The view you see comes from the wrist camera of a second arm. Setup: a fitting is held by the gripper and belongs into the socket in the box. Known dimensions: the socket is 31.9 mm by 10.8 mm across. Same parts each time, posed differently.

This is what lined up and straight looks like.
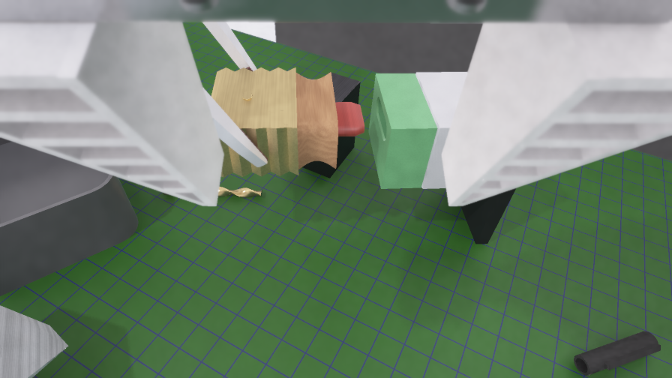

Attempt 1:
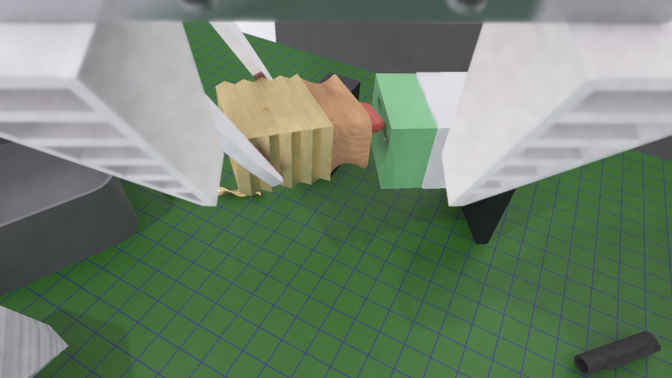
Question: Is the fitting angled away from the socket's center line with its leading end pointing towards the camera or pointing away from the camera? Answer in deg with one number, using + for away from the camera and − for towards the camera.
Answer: +14.5
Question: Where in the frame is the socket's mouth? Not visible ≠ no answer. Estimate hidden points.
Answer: [381, 118]

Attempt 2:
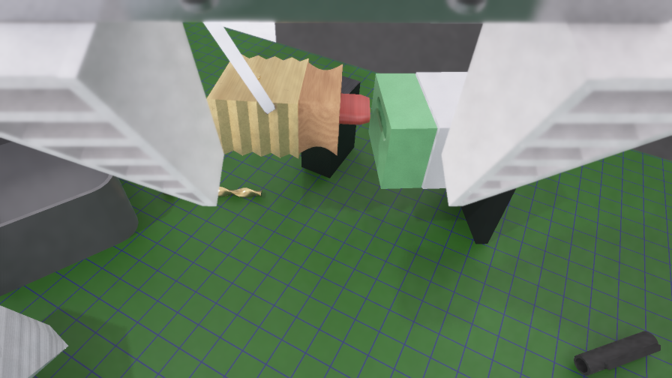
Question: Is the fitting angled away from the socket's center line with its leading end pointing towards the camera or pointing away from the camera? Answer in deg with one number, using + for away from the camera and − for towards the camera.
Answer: -6.0
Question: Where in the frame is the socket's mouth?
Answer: [381, 118]

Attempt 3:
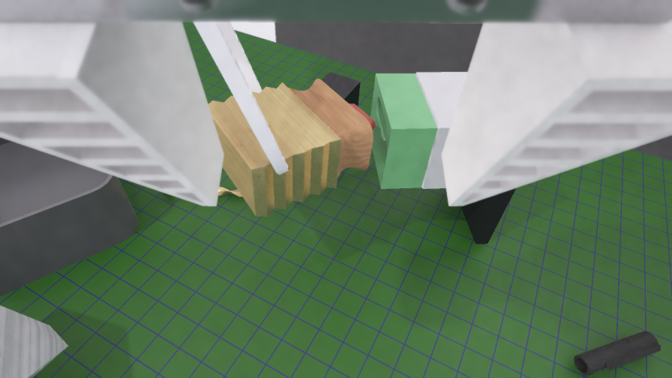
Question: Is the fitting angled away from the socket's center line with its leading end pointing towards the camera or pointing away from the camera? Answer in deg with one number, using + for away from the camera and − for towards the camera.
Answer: +25.6
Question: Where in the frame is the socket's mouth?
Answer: [381, 118]

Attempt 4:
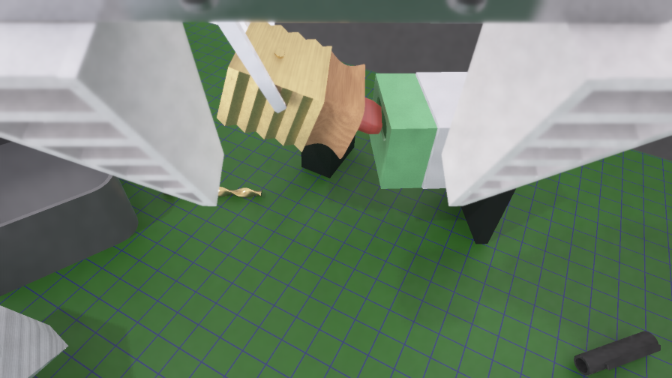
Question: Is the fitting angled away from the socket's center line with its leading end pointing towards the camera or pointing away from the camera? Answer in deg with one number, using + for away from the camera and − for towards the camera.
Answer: +5.4
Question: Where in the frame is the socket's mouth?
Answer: [381, 118]

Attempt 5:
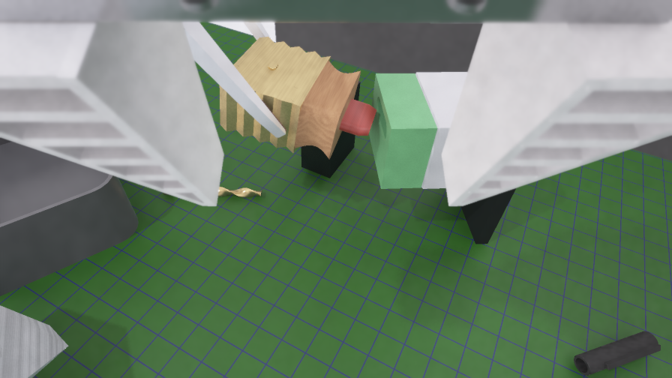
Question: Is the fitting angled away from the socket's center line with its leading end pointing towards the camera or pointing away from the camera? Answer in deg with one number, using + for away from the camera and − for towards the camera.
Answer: -11.0
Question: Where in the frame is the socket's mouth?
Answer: [381, 118]
